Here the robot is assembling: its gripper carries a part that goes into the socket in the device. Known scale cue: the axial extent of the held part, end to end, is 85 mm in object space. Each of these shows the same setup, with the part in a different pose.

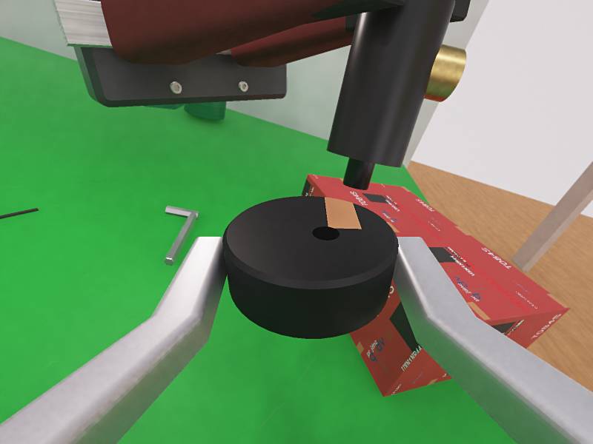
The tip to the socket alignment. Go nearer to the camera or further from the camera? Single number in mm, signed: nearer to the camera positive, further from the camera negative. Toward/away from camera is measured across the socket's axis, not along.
2.3
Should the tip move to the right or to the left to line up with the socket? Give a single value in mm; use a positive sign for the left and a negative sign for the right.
6.4
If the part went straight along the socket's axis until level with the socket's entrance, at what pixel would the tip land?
[349, 231]

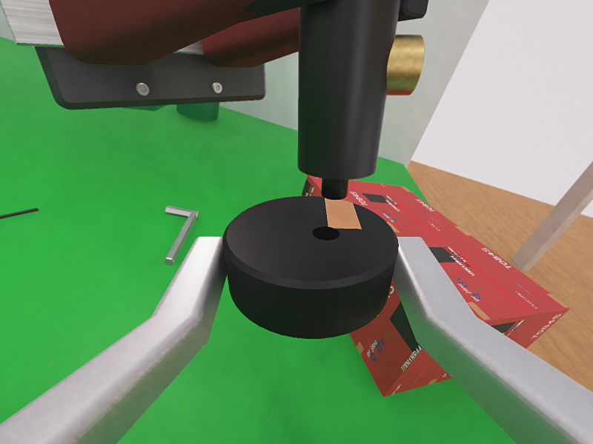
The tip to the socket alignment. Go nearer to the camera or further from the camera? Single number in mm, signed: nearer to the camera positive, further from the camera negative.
-0.4
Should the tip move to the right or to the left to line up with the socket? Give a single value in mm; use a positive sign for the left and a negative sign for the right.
1.4
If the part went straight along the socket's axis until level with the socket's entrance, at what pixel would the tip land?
[331, 234]

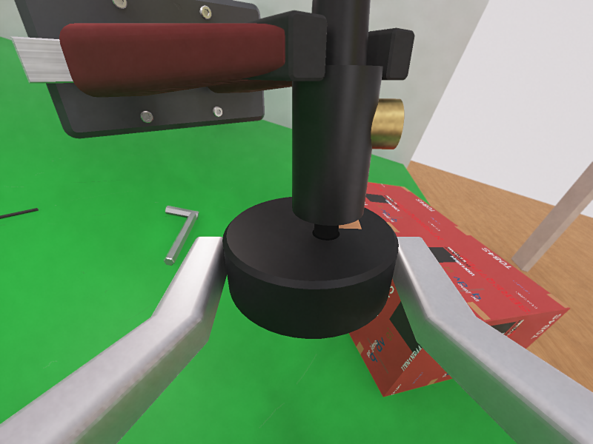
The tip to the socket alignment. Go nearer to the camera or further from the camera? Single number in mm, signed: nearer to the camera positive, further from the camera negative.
0.0
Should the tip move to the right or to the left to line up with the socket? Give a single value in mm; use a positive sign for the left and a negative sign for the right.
0.0
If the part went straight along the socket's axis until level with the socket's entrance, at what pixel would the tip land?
[325, 233]

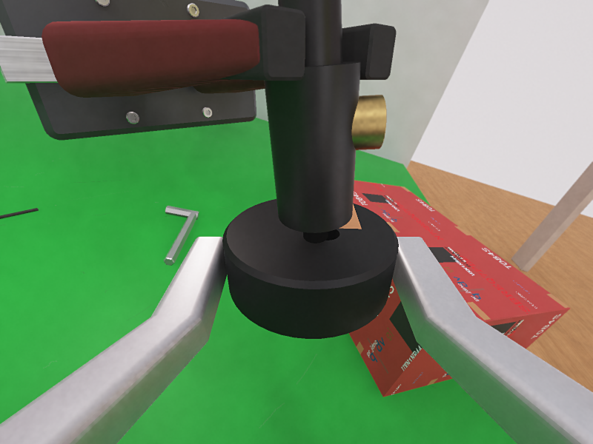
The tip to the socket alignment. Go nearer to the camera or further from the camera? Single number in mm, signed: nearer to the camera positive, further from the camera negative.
-2.7
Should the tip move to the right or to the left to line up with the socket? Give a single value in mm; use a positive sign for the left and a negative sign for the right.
-2.7
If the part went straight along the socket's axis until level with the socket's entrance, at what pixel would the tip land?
[315, 237]

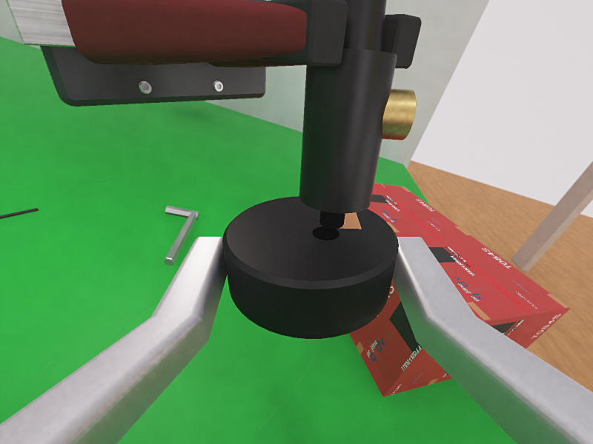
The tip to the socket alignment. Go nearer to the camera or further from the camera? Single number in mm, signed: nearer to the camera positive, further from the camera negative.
1.2
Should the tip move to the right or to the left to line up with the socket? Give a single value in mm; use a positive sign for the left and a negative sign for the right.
1.3
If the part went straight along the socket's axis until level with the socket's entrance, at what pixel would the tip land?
[330, 231]
